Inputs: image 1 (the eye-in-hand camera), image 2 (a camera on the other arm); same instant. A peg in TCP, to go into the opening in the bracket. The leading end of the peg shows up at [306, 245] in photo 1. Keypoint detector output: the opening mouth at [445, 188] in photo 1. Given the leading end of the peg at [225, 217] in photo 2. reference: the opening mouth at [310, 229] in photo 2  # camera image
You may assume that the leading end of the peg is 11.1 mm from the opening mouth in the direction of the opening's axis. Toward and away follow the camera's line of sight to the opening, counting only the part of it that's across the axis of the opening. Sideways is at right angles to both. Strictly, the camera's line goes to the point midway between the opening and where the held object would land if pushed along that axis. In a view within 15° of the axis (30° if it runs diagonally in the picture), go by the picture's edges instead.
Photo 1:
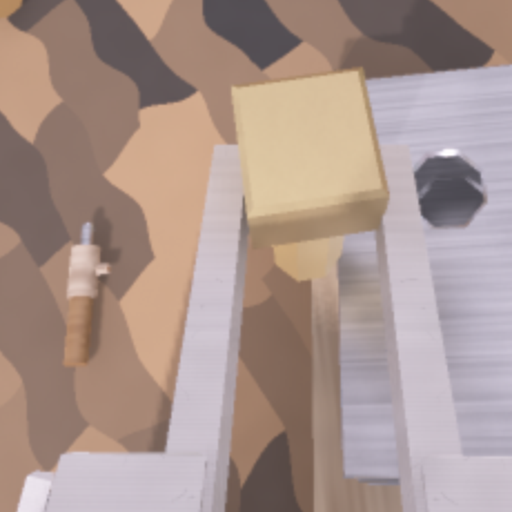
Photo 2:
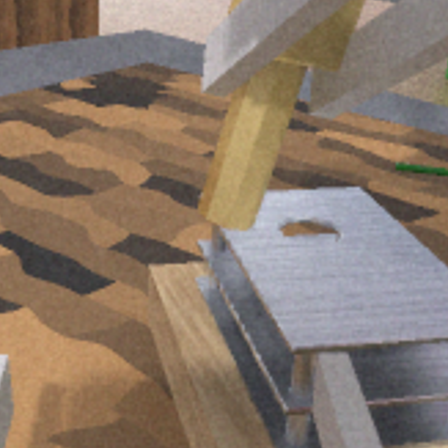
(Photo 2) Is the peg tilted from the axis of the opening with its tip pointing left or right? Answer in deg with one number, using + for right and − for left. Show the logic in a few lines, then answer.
Tip at [225, 217]
30 mm back along its center line: [262, 102]
If it were straight, that would be at [233, 99]
The difference has a component of 28.8 px right
At about 4.36 px/mm, that's 28.8 / 4.36 = 6.6 mm
Its rear end leans asin(6.6 / 30) = 13° that way, so its tip points left
So: -13

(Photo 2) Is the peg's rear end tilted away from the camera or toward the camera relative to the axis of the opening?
Away

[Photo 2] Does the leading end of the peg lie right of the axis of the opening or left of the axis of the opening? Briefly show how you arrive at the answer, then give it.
Tip at [225, 217], opening at [310, 229]
Gap along the axis ≈ 11.1 mm
Pushed straight in, it lands at [222, 258]
Its miss has a component of 84.5 px left
Scale that way ≈ 3.89 px/mm
Offset = 84.5 / 3.89 = 21.7 mm
So: Left

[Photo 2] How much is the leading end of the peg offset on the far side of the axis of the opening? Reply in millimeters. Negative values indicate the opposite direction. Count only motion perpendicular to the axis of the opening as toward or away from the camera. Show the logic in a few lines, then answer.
Photo 2: tip at [225, 217], opening at [310, 229]
Photo 1: tip at [306, 245], opening at [445, 188]
Let g be the gap along the axis, d the offset away from photo 2's camera, and s the offset to the right in photo 2
s ≈ -21.7 mm
In photo 2 it looks 0.3 mm out along the axis: 0.91 g + 0.42 d + 0.02 s = 0.3
In photo 1 it looks -3.1 mm out along the axis: 0.32 g + 0.8 d - 0.51 s = -3.1
Solving: g = 11.0 mm, d = -22.1 mm
So: -22.1
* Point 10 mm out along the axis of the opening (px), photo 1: [440, 173]
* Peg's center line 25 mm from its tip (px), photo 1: [306, 209]
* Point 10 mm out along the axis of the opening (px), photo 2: [314, 195]
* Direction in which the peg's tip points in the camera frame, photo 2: [-0.25, 0.90, 0.35]
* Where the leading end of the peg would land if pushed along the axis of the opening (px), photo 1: [318, 259]
